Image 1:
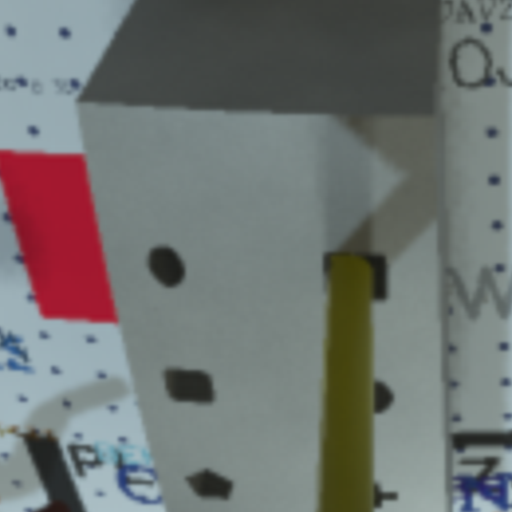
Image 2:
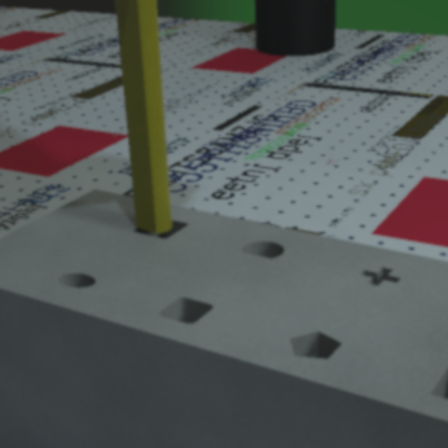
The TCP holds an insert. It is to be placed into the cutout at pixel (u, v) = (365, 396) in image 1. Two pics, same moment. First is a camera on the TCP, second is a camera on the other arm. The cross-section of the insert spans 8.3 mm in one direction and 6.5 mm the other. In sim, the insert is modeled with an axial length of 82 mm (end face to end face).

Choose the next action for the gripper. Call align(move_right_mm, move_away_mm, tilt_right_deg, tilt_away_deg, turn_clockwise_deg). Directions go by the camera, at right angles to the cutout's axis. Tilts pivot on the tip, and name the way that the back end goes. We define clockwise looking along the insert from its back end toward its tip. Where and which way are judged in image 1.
align(5.3, 27.0, -4, 2, -11)
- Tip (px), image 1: (345, 274)
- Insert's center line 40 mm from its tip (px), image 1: (339, 467)
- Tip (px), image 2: (154, 227)
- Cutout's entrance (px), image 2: (262, 250)
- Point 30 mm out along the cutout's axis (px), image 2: (260, 105)
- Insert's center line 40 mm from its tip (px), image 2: (138, 35)
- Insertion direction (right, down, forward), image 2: [0.03, 0.82, 0.57]
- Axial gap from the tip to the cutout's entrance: 0.4 mm
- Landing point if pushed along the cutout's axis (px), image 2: (154, 229)
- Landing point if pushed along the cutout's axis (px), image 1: (345, 272)
